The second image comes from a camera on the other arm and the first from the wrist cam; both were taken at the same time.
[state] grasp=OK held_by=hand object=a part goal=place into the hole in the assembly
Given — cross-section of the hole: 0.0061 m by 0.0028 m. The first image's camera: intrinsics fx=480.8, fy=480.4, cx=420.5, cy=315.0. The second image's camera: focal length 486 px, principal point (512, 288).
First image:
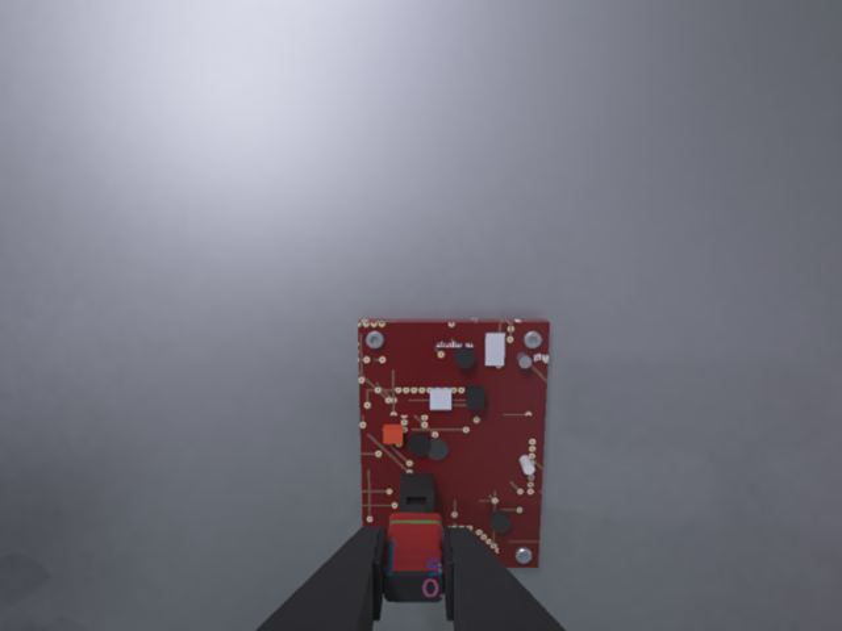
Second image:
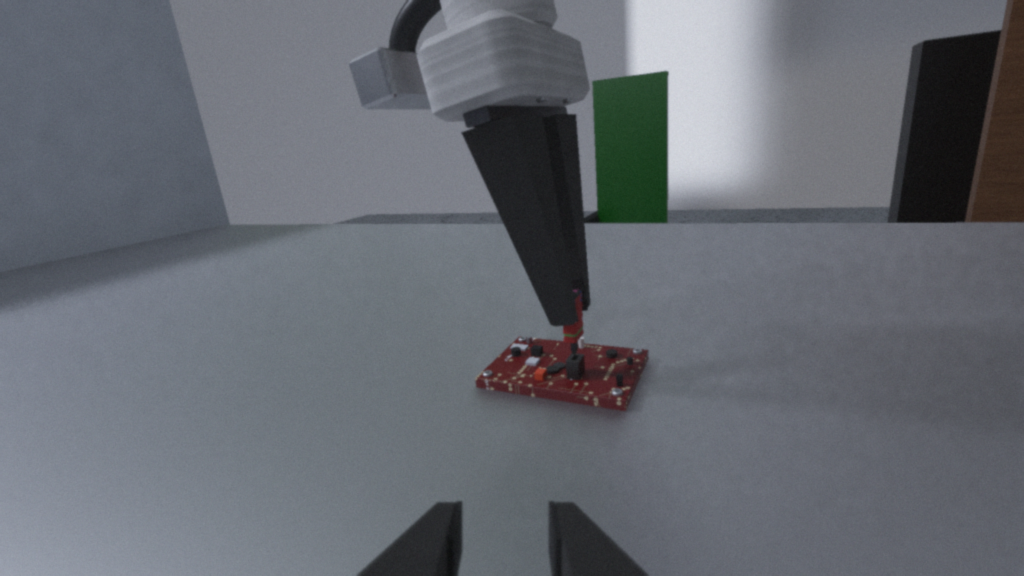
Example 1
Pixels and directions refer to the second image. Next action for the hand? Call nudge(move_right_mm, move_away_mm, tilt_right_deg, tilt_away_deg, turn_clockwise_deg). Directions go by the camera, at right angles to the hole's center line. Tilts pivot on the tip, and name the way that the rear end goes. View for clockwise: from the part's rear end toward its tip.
nudge(-0.1, 0.1, 0, 0, 0)
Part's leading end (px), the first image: (416, 506)
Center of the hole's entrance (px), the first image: (416, 500)
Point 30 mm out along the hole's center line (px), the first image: (415, 567)
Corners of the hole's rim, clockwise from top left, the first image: (406, 496), (426, 496), (426, 504), (406, 504)
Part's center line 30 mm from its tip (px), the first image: (413, 575)
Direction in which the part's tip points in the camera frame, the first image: [0.01, -0.17, 0.99]
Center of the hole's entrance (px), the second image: (575, 357)
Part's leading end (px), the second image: (574, 353)
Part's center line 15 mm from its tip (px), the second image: (573, 327)
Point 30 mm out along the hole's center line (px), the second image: (571, 306)
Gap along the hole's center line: 2.7 mm
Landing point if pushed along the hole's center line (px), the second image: (575, 357)
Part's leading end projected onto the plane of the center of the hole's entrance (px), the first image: (416, 501)
